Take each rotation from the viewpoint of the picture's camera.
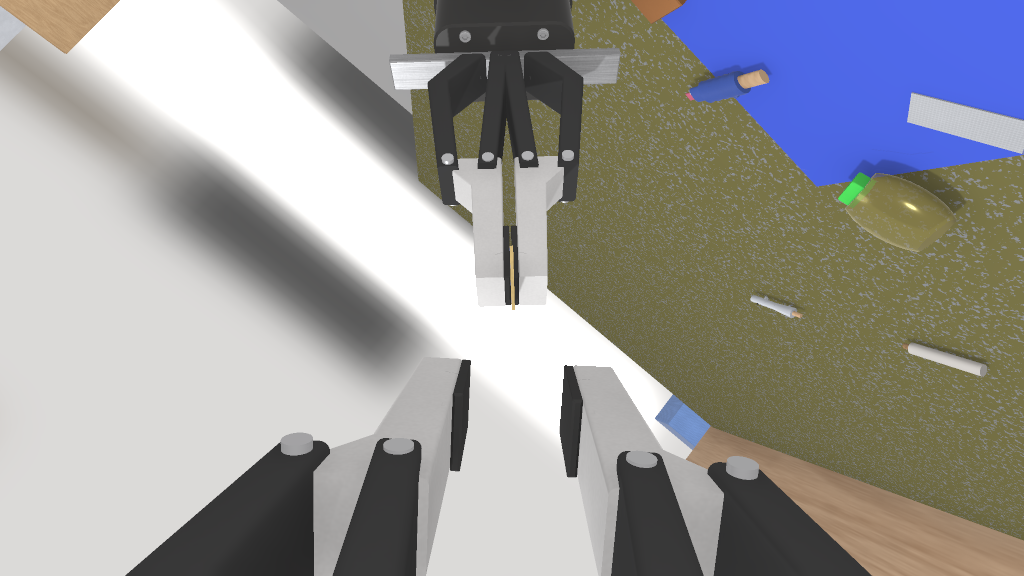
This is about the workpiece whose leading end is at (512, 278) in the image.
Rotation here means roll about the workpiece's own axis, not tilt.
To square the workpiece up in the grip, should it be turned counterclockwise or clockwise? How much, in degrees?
0°
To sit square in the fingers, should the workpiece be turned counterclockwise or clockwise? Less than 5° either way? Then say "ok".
ok
